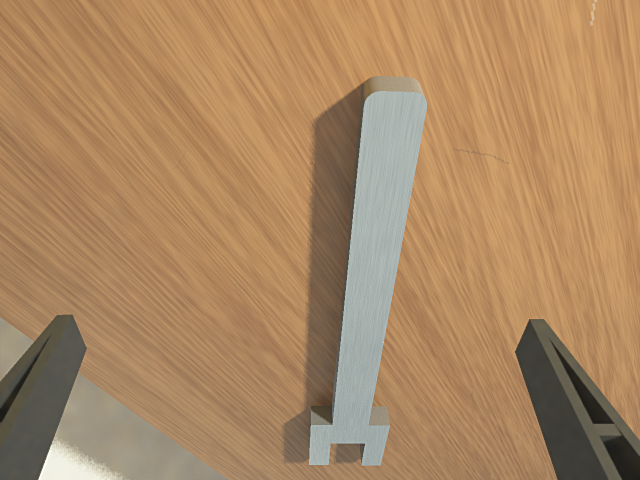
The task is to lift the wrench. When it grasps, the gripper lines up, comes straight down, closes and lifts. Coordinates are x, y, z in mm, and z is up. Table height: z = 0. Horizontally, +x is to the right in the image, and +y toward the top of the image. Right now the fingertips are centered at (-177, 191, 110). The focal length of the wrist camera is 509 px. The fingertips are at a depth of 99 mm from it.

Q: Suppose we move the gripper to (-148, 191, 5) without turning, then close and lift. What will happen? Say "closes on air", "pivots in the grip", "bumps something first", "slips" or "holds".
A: pivots in the grip
